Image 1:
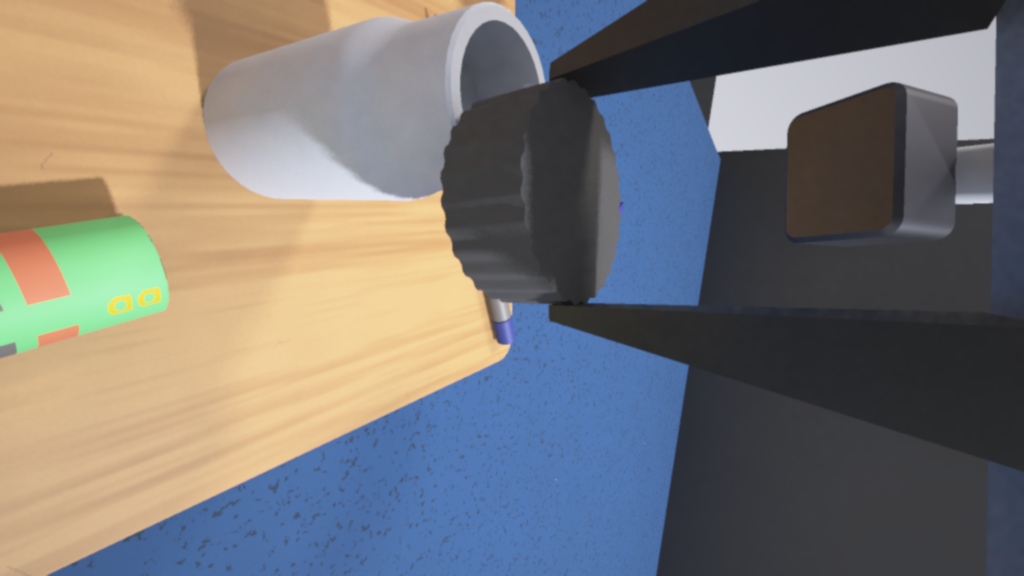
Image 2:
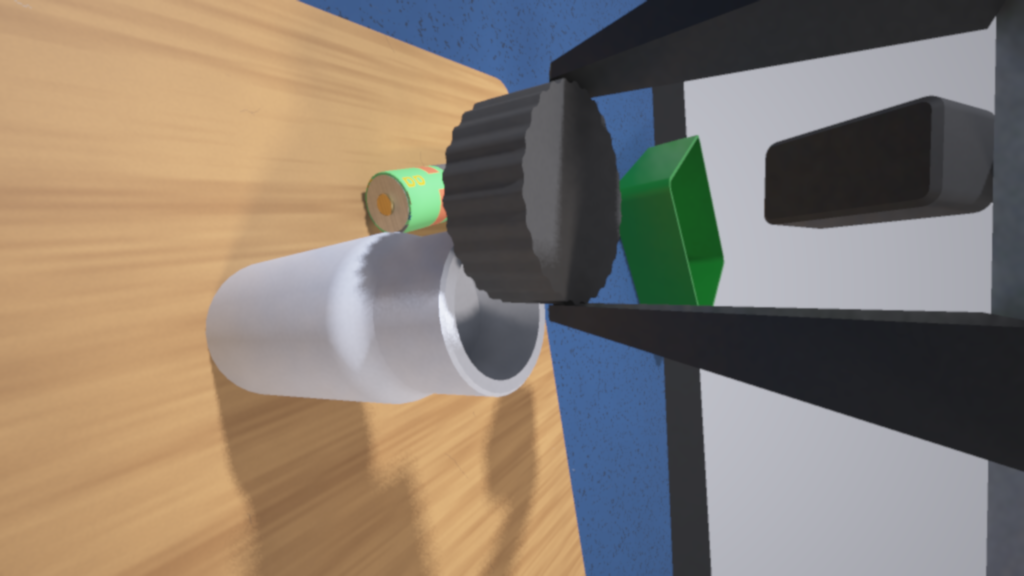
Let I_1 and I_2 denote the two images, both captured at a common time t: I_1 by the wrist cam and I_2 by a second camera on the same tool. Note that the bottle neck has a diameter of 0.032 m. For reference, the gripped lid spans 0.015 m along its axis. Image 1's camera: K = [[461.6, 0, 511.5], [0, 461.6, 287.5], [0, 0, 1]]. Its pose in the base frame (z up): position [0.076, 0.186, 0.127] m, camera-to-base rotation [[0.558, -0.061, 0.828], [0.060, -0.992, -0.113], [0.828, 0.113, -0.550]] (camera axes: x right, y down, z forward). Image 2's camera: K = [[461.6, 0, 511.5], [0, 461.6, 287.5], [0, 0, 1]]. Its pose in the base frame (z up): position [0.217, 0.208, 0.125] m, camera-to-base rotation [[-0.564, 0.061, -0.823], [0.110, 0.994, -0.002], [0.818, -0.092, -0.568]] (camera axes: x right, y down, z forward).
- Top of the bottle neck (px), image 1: x=506, y=100
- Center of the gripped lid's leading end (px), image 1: x=508, y=203
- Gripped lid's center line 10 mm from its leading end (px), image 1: x=556, y=198
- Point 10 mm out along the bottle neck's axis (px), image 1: x=553, y=93
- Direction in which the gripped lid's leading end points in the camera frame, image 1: [-0.83, -0.01, 0.56]
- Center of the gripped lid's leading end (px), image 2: x=509, y=203
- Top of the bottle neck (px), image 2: x=502, y=308
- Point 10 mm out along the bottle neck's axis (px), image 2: x=548, y=304
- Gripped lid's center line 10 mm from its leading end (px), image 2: x=557, y=198
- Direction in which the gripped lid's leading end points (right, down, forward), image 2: [-0.83, -0.01, 0.56]
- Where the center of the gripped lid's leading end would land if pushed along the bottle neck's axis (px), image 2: x=496, y=206
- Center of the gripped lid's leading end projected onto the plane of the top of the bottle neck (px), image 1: x=494, y=203
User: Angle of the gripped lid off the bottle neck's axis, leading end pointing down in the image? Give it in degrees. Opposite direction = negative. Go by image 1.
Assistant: 6
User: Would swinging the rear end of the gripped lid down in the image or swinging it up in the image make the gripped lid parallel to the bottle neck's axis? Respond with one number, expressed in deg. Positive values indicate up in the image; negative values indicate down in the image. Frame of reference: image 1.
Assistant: -6
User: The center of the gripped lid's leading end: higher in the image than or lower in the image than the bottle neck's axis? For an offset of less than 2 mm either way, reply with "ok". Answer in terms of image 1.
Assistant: Lower
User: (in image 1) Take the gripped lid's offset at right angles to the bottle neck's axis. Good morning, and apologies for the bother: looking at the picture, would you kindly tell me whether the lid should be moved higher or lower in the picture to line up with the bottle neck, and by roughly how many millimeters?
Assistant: Higher, by 18.3 mm
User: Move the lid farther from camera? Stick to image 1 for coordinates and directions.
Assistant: Yes
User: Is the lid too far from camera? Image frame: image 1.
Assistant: No
